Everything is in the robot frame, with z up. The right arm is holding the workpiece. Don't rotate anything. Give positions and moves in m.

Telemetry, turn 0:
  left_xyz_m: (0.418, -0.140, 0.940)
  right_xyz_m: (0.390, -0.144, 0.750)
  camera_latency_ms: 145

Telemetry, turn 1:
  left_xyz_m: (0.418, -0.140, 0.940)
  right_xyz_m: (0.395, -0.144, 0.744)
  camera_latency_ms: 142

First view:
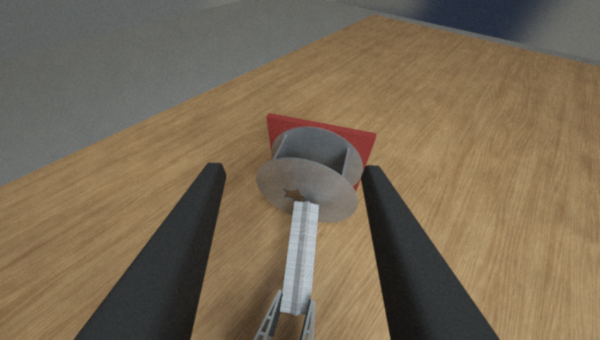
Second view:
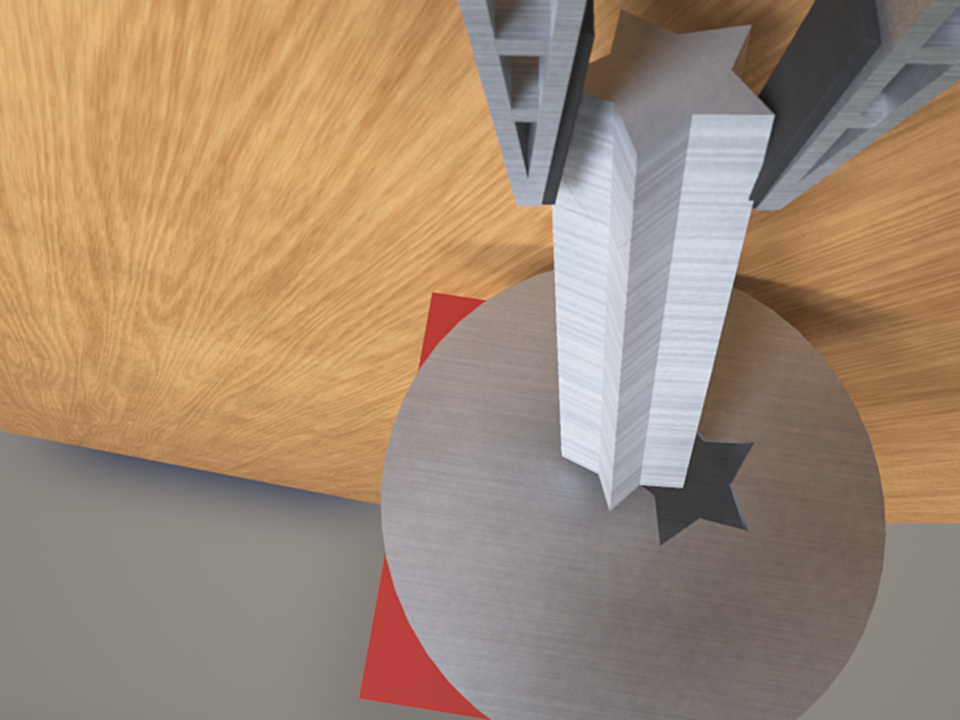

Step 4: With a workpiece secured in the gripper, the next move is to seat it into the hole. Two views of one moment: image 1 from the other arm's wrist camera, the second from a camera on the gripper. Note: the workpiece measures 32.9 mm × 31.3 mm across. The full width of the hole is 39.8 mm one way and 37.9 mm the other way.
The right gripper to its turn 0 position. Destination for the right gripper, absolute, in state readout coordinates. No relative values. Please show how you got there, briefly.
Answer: Now at (0.395, -0.144, 0.744)
Move by (-0.005, 0.000, 0.006)
x: 0.395 - 0.005 = 0.390
y: -0.144 + 0.000 = -0.144
z: 0.744 + 0.006 = 0.750
So: (0.390, -0.144, 0.750)
